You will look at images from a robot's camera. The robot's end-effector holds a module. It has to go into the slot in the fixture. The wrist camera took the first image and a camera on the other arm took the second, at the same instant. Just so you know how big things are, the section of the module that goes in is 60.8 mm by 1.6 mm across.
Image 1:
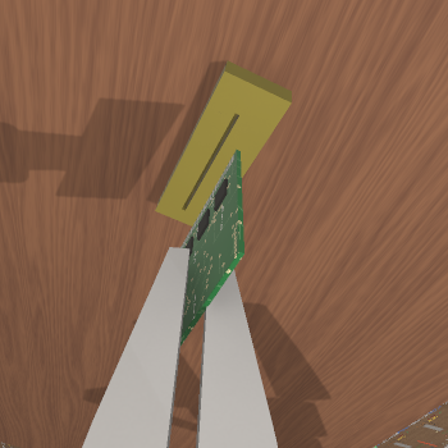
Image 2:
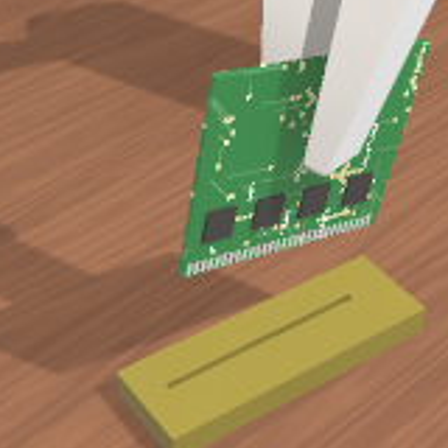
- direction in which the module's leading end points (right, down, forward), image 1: [0.05, -0.56, 0.83]
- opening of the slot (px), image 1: (207, 167)
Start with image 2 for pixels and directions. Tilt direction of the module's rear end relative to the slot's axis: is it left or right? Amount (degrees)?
10° right
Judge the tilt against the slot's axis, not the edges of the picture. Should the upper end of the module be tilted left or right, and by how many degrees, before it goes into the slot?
Left, 10 degrees
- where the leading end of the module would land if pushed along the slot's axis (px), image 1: (214, 162)
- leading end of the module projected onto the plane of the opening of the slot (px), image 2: (278, 337)
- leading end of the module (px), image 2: (281, 248)
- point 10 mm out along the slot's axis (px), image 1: (203, 181)
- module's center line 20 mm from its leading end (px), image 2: (297, 182)
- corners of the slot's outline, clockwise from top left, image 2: (167, 383), (346, 295), (350, 299), (171, 387)
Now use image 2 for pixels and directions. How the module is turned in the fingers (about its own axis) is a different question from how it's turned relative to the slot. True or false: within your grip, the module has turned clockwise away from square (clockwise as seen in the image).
True
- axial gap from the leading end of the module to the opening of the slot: 31.7 mm
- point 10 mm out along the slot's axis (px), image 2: (263, 312)
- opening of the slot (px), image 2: (263, 339)
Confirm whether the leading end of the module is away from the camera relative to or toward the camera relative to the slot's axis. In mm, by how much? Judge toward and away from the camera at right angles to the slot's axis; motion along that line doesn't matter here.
1.0 mm away
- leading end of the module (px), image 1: (202, 212)
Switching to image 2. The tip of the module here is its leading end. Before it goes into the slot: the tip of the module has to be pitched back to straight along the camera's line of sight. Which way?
Away from the lens
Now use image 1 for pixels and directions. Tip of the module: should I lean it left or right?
Right.
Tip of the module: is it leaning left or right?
Left.
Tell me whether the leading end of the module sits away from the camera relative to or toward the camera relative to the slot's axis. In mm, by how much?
3.4 mm toward
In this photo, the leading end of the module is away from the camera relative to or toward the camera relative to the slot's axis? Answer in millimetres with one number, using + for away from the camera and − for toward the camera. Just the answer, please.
-3.4
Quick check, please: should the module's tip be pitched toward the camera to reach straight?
Yes
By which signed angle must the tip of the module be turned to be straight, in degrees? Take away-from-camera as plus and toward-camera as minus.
-9°
